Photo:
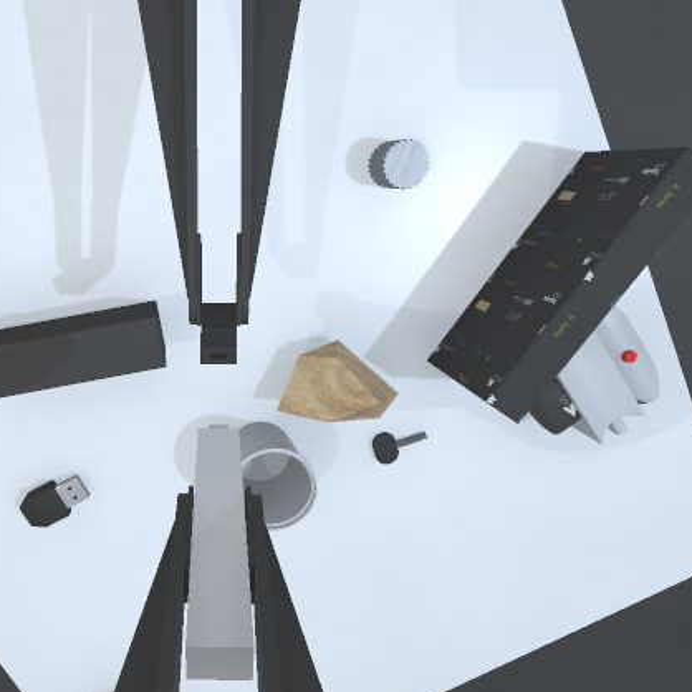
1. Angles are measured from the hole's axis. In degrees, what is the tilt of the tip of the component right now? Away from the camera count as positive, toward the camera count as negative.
+11°
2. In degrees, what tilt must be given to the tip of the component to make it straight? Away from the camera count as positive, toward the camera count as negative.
-11°
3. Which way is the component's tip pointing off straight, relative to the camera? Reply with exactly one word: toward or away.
away
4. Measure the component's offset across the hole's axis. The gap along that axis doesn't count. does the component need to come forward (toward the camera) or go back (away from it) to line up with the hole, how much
forward, 1.2 mm
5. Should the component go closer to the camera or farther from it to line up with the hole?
Closer
